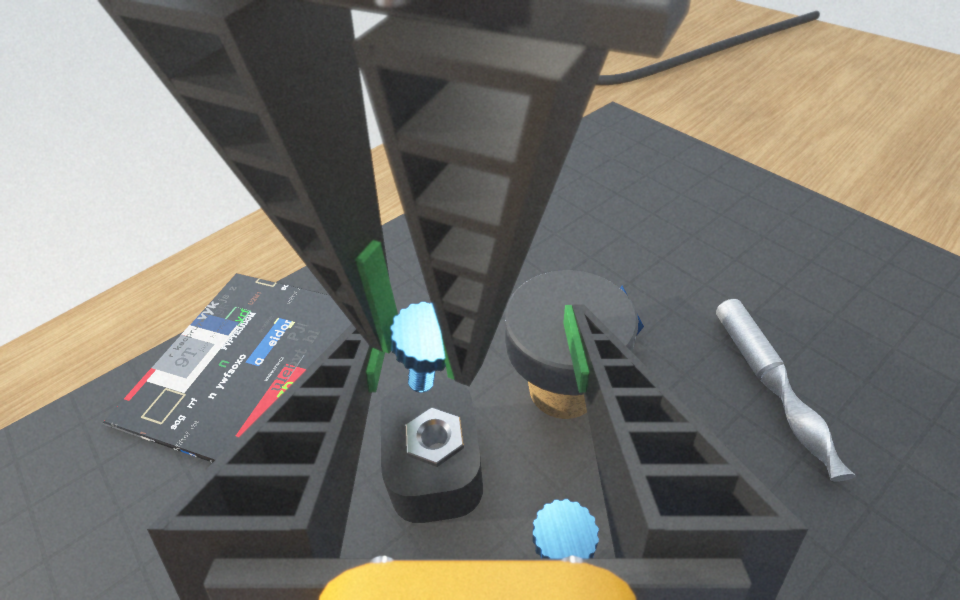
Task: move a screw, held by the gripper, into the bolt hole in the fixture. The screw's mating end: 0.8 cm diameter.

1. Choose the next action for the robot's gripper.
Tilt the screw's top 10 degrees left and 7 degrees away from the camera, pivoting on its bottom. Move the screw 0.1 cm right and 0.1 cm toward the camera. Then guide it straight in.
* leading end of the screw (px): [420, 381]
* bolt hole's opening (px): [433, 433]
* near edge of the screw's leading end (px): [422, 392]
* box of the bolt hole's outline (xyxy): [420, 422, 447, 446]
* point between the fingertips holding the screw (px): [424, 356]
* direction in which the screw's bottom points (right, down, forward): [-0.14, 0.62, 0.77]
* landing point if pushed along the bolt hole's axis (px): [431, 432]
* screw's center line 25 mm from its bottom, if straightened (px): [409, 328]
